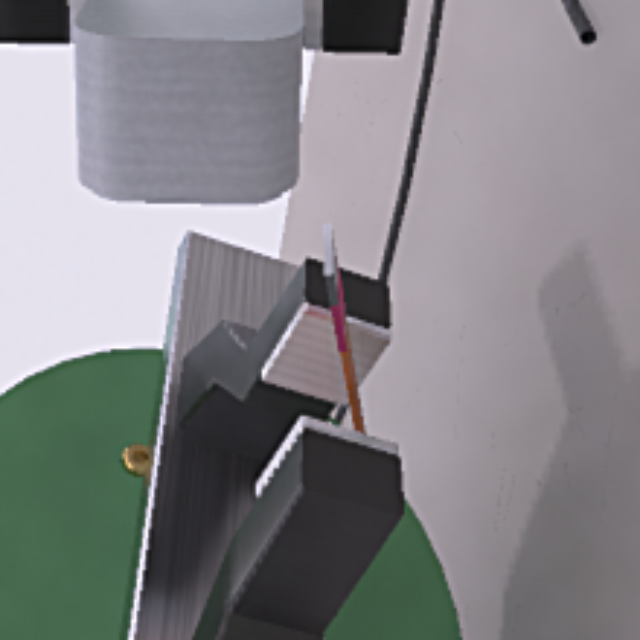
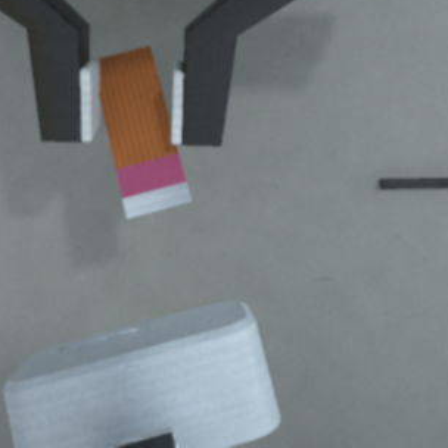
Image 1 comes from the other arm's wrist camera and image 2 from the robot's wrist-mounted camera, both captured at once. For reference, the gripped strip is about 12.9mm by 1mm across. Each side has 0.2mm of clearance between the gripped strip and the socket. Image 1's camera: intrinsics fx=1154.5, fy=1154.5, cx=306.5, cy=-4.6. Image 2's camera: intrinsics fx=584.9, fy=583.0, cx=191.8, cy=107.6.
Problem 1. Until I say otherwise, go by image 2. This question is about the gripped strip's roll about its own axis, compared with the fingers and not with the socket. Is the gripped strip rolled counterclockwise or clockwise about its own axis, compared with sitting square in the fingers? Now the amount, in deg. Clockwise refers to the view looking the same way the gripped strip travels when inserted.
3.4 degrees clockwise
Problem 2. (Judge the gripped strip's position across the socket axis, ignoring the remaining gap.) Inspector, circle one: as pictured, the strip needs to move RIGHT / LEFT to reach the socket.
Left
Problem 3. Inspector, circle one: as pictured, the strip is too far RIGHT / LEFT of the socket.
Right
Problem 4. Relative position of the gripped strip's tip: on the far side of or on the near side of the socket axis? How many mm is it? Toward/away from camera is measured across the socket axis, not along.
7.4 mm to the far side
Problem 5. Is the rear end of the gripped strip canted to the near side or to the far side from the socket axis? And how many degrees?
11.0 degrees to the far side
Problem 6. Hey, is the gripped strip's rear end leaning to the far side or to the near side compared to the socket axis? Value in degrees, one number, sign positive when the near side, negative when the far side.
-11.0
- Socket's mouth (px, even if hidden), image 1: [245, 150]
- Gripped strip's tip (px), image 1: [328, 247]
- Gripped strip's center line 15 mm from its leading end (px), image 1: [347, 359]
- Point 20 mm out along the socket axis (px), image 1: [242, 326]
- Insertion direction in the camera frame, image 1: [0.03, -0.96, -0.26]
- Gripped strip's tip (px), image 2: [159, 210]
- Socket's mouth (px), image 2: [99, 339]
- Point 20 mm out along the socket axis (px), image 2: [73, 225]
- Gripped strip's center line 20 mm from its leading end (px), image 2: [136, 115]
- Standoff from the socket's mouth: 18.4 mm
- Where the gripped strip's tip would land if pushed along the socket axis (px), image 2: [183, 305]
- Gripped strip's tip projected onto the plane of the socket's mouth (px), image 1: [333, 101]
